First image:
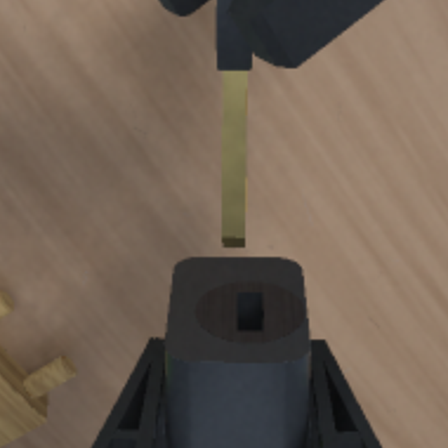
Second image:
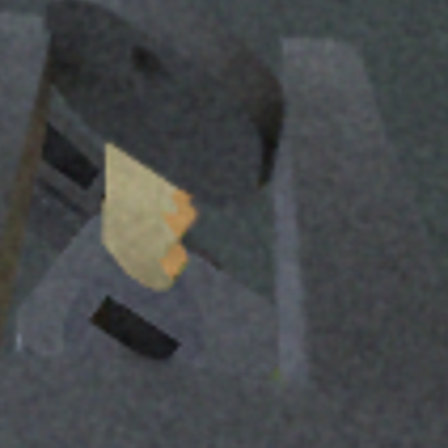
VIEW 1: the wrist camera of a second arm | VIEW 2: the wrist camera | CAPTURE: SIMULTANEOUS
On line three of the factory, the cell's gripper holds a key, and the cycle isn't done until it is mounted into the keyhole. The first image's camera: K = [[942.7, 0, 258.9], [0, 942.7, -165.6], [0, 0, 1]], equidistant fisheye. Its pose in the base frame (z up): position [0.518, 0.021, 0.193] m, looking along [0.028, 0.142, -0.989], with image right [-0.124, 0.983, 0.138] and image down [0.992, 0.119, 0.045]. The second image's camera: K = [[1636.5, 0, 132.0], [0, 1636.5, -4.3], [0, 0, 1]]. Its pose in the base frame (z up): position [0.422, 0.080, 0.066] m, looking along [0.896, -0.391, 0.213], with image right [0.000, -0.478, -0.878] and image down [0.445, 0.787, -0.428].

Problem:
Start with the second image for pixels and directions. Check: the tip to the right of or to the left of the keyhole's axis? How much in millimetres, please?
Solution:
Right, 1.2 mm
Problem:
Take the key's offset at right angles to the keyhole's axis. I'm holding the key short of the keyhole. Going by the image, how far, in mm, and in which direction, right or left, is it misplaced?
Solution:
1.2 mm, right
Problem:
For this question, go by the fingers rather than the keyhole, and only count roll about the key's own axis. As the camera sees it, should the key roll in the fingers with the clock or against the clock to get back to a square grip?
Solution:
against the clock
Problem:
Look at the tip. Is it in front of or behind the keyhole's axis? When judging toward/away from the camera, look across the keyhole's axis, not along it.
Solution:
Behind
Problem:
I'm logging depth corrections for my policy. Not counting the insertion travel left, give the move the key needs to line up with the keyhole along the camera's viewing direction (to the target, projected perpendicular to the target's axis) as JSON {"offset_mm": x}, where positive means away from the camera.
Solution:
{"offset_mm": -1.7}
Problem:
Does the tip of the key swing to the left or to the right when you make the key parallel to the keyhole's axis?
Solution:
Right
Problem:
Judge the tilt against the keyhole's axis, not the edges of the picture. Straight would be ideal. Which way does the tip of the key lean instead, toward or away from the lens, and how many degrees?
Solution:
Away from the lens, 2°
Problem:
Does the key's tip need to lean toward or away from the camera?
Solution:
It needs to lean toward the camera.
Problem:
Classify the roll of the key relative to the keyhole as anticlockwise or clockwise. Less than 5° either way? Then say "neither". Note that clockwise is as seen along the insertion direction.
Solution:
neither
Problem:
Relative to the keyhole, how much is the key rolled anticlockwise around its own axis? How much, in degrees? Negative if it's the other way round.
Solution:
-1
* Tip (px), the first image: [234, 242]
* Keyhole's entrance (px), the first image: [250, 311]
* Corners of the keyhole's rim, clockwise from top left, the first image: [236, 292], [262, 292], [264, 331], [236, 331]
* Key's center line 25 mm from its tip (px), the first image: [235, 55]
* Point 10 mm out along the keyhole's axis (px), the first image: [250, 248]
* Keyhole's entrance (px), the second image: [134, 332]
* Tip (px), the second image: [146, 269]
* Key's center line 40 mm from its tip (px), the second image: [166, 53]
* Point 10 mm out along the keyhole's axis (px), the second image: [133, 290]
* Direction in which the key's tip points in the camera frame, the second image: [-0.03, 0.54, 0.84]
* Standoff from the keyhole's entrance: 10.8 mm
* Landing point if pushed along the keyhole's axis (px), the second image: [146, 316]
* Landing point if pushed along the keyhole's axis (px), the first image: [233, 311]
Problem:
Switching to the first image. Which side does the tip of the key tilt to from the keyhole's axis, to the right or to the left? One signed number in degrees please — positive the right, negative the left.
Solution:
0
